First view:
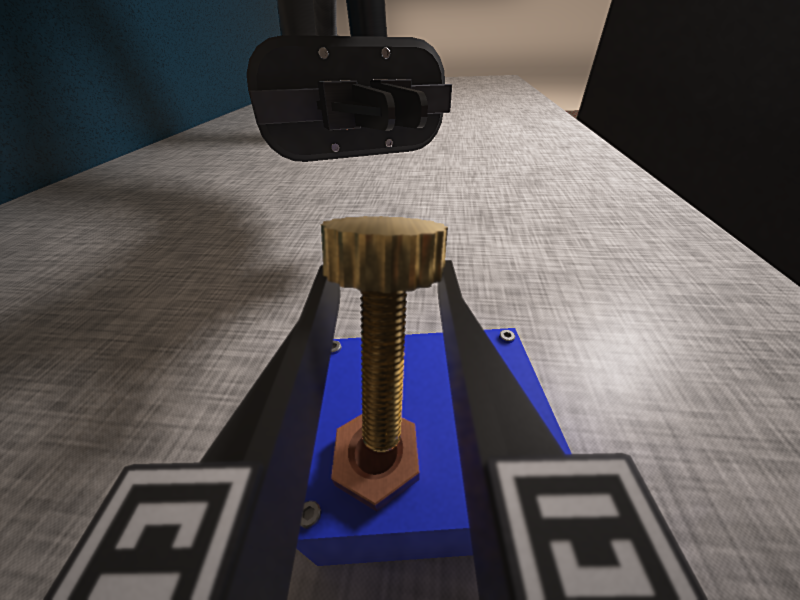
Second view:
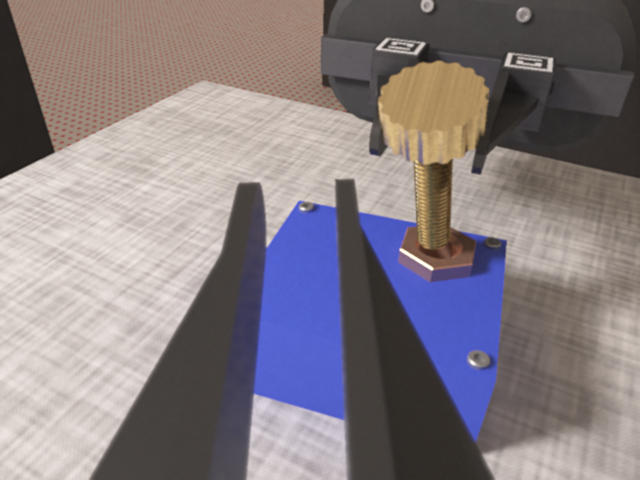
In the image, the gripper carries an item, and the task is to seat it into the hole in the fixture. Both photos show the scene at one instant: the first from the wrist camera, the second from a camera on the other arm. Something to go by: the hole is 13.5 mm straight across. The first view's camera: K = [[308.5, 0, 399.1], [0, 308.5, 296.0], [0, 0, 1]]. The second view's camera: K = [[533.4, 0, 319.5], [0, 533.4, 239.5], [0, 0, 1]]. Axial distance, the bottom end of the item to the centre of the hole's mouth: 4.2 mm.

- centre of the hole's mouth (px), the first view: (375, 448)
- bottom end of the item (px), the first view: (381, 436)
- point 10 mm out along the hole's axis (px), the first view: (372, 434)
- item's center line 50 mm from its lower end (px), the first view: (384, 282)
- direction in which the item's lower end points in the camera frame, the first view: [-0.03, 0.93, 0.37]
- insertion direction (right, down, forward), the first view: [0.04, 0.75, 0.66]
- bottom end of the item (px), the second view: (433, 236)
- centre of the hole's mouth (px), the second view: (438, 244)
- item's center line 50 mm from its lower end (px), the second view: (432, 134)
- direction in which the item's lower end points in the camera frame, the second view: [0.17, 0.58, 0.79]
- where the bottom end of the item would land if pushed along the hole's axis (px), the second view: (431, 245)
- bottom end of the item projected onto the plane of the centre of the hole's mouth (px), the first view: (382, 442)

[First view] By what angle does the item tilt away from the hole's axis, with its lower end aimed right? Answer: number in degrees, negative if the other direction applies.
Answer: -9

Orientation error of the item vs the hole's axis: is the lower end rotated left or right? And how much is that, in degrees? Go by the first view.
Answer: left, 9°

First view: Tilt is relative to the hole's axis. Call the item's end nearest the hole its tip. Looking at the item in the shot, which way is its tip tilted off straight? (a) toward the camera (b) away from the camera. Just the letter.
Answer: a

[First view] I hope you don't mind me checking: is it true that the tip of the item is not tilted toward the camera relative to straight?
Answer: No

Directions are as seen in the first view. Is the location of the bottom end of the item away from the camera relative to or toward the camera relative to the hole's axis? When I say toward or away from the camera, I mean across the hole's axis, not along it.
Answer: away

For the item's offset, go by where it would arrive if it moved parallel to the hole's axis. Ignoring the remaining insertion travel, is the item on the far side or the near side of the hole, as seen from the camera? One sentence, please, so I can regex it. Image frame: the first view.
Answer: It is on the far side.
